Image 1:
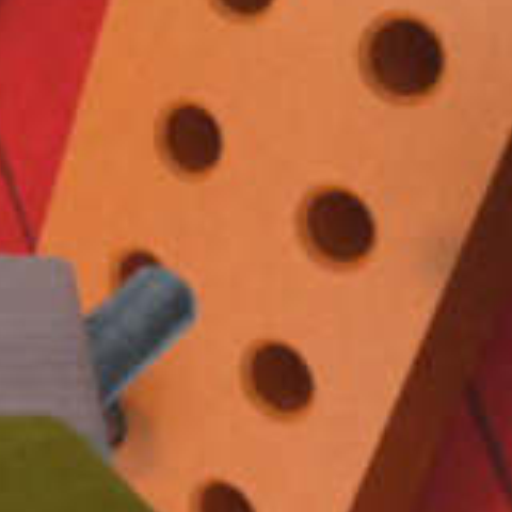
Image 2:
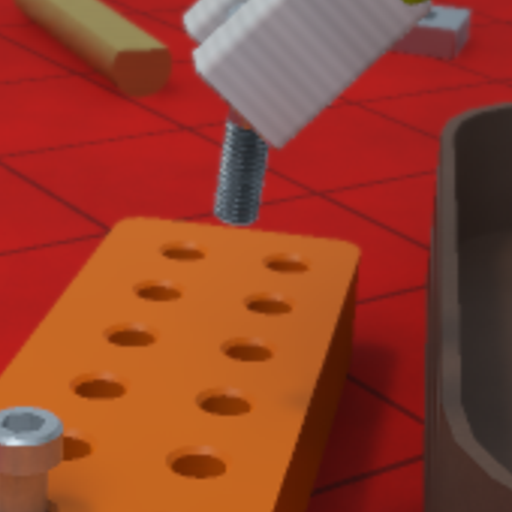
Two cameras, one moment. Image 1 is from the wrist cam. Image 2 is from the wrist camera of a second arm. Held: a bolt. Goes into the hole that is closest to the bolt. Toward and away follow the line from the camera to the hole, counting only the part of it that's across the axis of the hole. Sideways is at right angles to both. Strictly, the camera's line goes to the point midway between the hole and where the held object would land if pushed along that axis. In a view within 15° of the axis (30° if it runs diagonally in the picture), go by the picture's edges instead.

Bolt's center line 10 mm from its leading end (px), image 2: [245, 150]

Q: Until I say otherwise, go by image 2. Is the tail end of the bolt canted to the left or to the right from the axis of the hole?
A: Right
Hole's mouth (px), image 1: [335, 228]
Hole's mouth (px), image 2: [226, 401]
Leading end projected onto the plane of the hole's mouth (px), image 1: [335, 220]

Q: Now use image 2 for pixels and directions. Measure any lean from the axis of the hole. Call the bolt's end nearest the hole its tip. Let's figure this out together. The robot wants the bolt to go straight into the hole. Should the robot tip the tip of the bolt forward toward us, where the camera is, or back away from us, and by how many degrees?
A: Forward toward us, 12 degrees.

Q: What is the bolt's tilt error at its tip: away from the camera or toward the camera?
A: The tip is off by 12° away from the camera.
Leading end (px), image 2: [235, 214]
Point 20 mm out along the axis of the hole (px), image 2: [233, 265]
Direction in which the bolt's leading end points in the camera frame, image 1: [0.62, -0.34, 0.71]
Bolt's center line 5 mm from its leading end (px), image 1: [130, 329]
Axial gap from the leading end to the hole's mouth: 27.0 mm

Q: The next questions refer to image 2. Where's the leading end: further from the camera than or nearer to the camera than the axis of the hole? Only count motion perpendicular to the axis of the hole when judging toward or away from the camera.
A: Further
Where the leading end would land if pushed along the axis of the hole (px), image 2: [225, 398]
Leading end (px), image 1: [166, 297]
